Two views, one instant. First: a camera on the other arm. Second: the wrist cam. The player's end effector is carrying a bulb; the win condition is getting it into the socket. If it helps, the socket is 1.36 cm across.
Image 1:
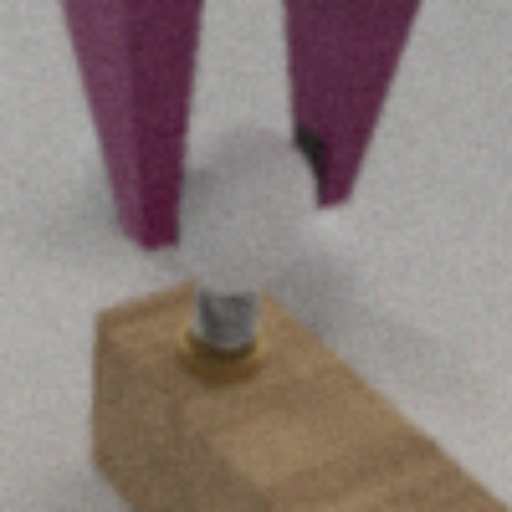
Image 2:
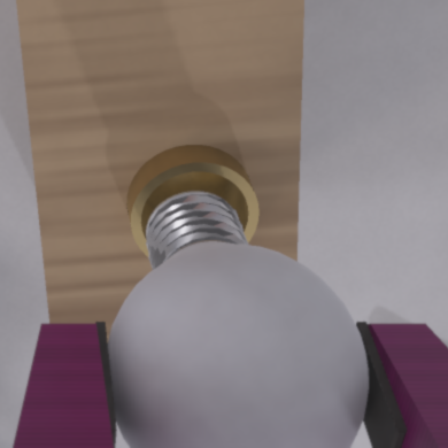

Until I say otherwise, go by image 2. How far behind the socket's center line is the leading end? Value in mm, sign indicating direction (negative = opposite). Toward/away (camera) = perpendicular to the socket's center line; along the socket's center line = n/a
+0.3
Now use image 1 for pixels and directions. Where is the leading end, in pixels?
(224, 328)
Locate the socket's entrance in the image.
(222, 338)
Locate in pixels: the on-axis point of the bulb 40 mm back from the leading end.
(244, 136)
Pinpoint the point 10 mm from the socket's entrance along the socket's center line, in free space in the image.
(226, 294)
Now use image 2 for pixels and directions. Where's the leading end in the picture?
(191, 229)
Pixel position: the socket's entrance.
(194, 218)
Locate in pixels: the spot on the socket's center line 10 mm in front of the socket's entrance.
(207, 263)
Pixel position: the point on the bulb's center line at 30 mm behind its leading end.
(238, 389)
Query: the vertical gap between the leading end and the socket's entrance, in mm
1.8 mm
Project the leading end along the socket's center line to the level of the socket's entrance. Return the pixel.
(189, 221)
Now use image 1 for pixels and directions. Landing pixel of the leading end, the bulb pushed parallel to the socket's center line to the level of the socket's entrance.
(223, 336)
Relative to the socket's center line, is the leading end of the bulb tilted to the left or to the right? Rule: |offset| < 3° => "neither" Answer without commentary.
neither
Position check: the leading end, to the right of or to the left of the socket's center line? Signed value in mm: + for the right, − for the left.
+0.3
